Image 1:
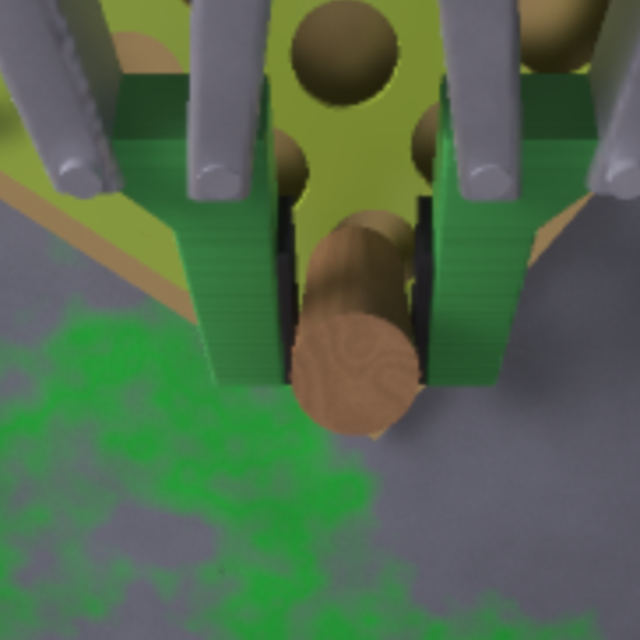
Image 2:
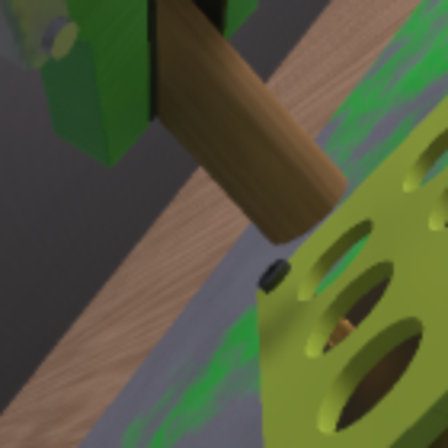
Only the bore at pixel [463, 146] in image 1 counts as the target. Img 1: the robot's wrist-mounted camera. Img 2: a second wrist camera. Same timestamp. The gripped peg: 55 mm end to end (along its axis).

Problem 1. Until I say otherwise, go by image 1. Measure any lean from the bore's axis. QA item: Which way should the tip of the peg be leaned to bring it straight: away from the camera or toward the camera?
The tip should be leaned 9° toward the camera.
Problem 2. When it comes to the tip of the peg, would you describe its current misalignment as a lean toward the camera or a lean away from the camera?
Away
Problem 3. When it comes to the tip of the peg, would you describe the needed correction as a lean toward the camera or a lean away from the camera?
Toward
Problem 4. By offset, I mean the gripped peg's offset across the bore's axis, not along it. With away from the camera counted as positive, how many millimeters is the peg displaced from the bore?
14.7 mm
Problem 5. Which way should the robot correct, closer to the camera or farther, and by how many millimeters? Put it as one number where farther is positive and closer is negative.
-14.7 mm
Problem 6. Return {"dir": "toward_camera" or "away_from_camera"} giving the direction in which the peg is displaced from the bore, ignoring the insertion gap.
{"dir": "away_from_camera"}
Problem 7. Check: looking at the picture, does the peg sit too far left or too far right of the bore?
Too far left
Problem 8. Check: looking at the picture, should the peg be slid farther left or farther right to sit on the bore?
Farther right
